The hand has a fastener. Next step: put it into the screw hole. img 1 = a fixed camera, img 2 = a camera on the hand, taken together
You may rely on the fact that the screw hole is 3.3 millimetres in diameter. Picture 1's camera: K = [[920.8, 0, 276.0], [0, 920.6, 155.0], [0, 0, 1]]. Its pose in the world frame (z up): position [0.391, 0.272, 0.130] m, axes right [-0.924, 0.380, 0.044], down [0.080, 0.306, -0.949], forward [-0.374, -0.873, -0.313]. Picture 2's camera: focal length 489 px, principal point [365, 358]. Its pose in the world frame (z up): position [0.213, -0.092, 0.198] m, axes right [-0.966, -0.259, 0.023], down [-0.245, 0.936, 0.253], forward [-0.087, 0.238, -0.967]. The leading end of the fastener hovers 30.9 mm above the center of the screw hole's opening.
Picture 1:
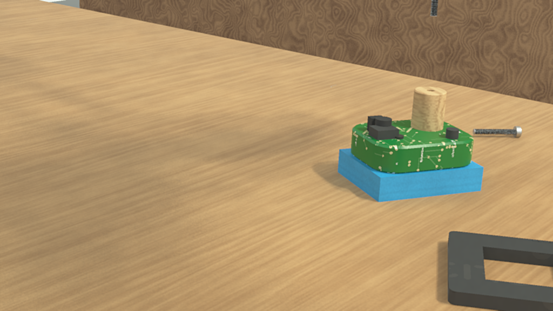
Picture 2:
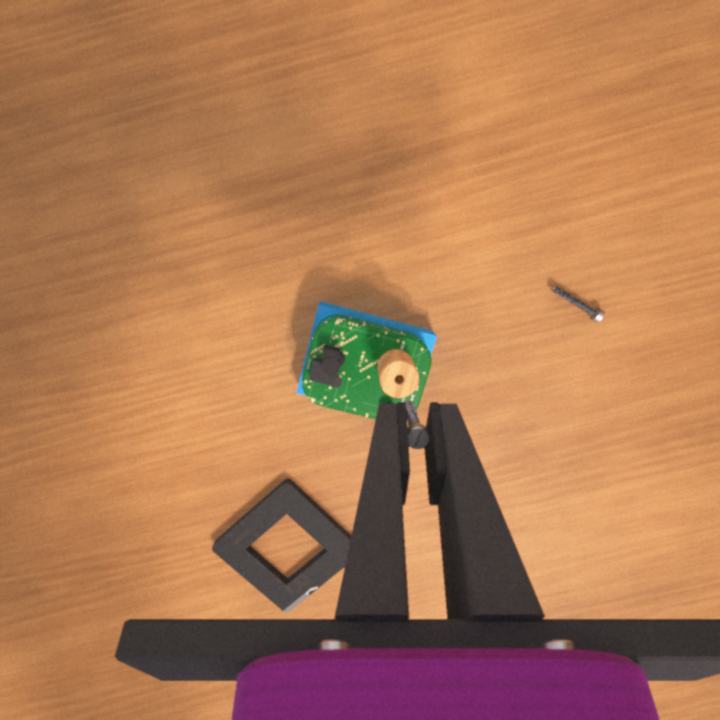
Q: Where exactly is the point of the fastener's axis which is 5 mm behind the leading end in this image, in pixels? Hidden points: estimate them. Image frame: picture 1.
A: [434, 3]
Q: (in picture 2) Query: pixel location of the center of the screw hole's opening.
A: [399, 379]
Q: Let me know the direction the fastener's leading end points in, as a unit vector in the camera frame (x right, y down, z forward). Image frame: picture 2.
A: [0.00, -0.24, 0.97]
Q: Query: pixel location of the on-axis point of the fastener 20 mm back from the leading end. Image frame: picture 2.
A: [416, 432]
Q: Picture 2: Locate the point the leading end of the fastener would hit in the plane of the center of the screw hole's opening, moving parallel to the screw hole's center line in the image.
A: [399, 373]
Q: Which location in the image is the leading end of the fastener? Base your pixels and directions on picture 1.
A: [433, 15]
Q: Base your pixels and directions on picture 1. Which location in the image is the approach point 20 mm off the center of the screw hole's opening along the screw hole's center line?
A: [435, 43]
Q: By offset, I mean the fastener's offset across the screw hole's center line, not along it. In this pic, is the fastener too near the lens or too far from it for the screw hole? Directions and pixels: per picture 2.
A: Too near
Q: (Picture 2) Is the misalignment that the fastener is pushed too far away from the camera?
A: No
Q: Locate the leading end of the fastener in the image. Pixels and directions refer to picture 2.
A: [409, 404]
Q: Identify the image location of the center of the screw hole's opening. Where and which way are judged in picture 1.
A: [430, 90]
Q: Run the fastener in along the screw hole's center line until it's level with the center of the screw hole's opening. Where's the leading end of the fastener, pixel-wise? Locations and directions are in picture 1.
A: [426, 89]
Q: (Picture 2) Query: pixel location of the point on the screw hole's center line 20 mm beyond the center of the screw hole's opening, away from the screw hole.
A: [405, 398]
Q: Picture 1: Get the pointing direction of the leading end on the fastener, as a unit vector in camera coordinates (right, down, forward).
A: [-0.02, 0.95, 0.32]
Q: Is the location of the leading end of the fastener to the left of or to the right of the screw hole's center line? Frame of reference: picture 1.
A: left
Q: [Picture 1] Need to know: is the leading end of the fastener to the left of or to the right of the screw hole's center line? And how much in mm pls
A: left, 2 mm
